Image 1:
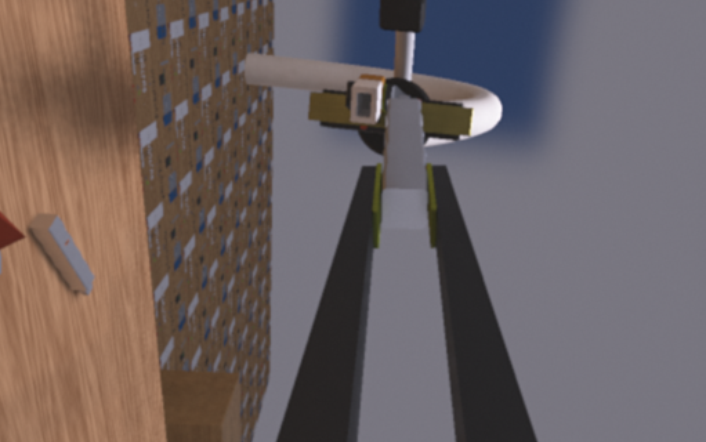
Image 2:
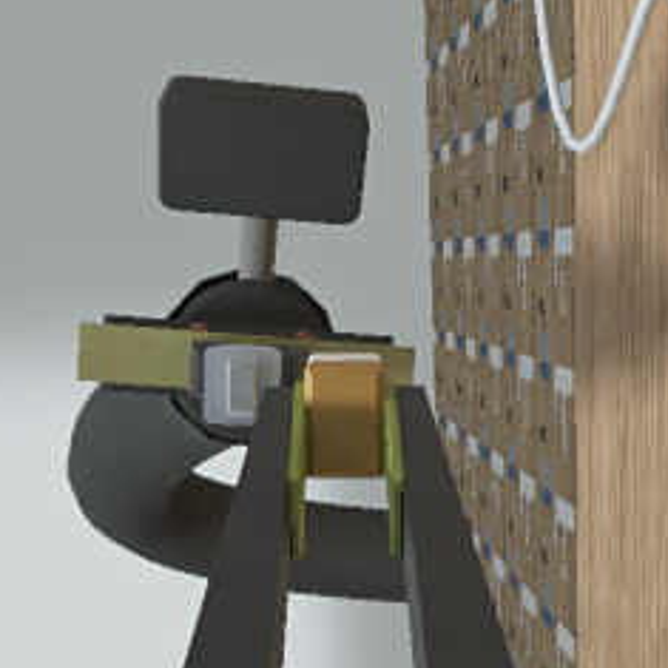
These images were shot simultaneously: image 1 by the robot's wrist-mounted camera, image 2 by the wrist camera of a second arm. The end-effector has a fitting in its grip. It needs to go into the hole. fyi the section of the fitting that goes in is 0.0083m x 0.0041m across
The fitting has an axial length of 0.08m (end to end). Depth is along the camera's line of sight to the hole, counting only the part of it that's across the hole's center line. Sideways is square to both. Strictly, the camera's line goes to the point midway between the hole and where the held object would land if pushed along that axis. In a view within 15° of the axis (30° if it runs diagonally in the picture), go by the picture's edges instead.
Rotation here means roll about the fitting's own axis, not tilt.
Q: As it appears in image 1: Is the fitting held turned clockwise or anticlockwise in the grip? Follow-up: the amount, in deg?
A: 2° clockwise
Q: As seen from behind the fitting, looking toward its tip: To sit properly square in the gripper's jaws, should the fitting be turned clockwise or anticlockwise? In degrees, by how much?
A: 2° anticlockwise
